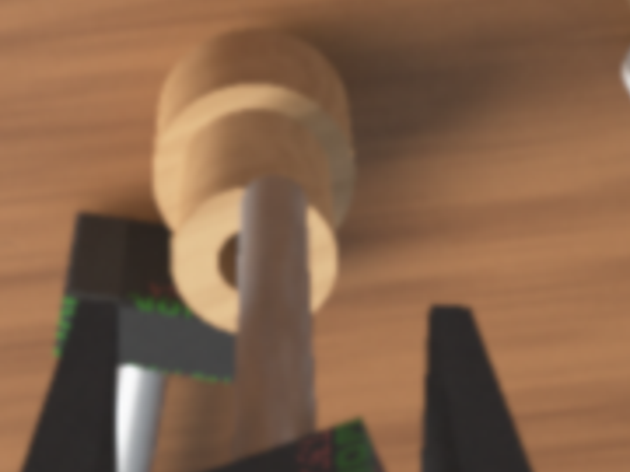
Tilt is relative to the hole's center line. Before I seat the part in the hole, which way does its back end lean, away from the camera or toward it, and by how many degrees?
Toward the camera, by 2.0 degrees.

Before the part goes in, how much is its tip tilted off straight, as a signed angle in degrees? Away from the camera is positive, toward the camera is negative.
+2.0°

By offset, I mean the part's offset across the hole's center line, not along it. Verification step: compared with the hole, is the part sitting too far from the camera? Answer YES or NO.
NO

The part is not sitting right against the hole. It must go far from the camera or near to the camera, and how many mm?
Far from the camera, by 6.6 mm.

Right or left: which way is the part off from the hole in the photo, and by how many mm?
Right, 1.5 mm
